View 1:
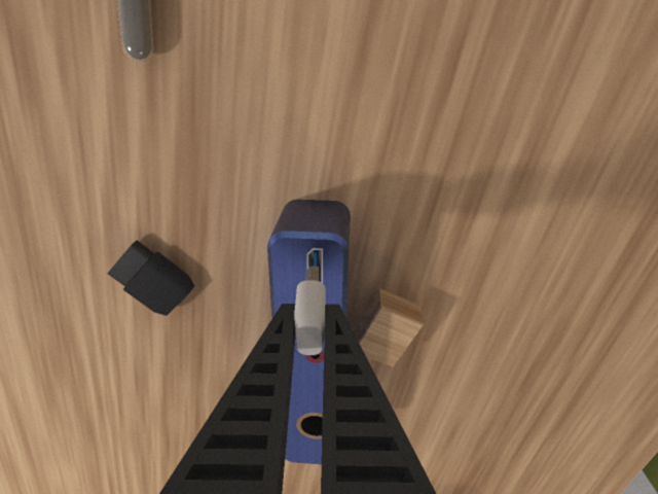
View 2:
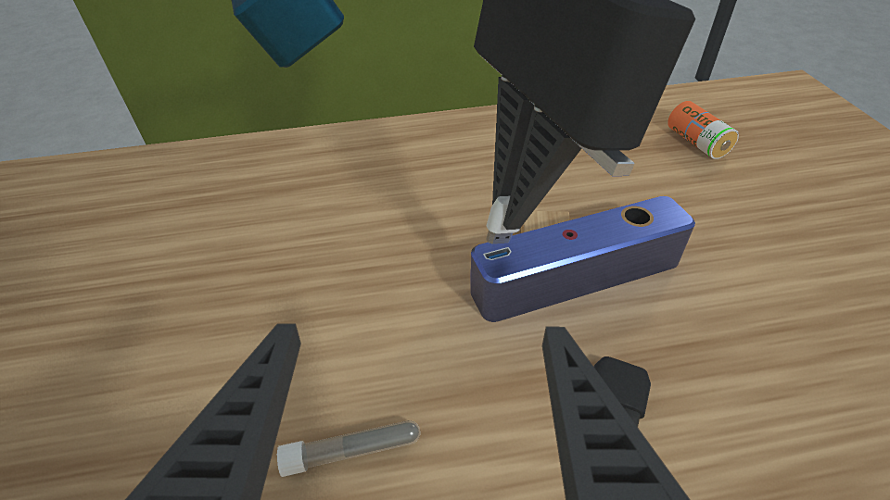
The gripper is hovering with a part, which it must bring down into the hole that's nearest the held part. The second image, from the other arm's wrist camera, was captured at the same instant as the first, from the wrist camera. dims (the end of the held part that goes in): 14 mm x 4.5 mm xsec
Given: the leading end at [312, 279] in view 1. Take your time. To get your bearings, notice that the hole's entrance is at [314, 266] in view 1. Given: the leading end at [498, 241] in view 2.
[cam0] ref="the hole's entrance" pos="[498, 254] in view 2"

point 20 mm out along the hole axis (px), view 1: [309, 295]
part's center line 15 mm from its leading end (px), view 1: [310, 311]
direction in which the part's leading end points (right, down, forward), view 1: [0.01, -0.65, 0.76]
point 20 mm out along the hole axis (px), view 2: [499, 228]
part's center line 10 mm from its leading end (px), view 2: [503, 226]
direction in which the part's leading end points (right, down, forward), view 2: [-0.18, 0.78, 0.59]
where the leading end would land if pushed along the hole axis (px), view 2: [497, 253]
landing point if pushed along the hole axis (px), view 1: [315, 266]

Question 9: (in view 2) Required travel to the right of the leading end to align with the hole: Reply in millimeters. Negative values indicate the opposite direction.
0

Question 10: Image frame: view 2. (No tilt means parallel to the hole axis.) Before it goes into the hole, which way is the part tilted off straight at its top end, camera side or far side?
Far side

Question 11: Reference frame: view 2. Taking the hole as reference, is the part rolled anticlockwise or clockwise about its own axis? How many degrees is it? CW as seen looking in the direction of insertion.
0 degrees

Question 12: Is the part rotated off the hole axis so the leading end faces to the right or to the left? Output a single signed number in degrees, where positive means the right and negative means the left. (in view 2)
-11

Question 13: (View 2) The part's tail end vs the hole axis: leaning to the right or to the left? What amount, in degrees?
11 degrees right

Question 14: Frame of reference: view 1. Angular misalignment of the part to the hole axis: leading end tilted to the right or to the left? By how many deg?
6 degrees left

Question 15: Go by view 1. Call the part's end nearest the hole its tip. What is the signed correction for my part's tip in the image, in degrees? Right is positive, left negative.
6°
